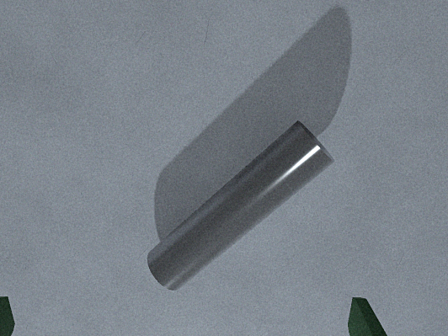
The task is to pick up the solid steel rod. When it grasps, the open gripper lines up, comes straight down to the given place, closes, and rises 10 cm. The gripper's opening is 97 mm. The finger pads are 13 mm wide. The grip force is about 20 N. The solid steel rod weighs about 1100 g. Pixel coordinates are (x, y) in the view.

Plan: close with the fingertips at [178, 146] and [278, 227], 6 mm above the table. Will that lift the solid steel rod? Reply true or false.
true
